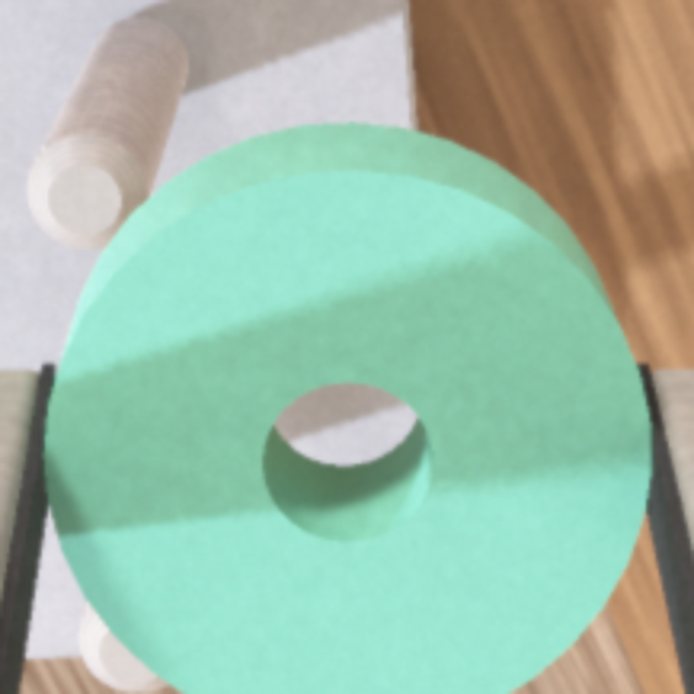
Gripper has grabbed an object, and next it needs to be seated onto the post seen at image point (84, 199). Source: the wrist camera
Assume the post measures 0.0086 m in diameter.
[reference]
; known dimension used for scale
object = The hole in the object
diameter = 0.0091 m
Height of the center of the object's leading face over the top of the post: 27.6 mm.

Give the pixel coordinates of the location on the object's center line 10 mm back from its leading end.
(347, 461)
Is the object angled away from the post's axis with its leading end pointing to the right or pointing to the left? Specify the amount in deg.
left, 1°
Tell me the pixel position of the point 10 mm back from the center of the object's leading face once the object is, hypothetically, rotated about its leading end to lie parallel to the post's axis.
(342, 465)
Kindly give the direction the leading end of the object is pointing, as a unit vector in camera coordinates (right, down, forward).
[0.00, -0.22, 0.97]
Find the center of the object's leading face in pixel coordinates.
(344, 391)
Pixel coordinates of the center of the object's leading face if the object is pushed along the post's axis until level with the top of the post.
(347, 236)
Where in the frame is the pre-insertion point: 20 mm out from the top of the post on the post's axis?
(43, 301)
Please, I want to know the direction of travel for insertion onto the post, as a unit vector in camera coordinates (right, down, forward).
[0.03, -0.25, 0.97]
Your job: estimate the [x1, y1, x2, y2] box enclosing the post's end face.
[47, 164, 121, 234]
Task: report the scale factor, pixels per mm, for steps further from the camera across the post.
13.5
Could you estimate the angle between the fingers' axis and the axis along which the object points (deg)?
16°
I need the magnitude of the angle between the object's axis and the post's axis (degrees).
2°
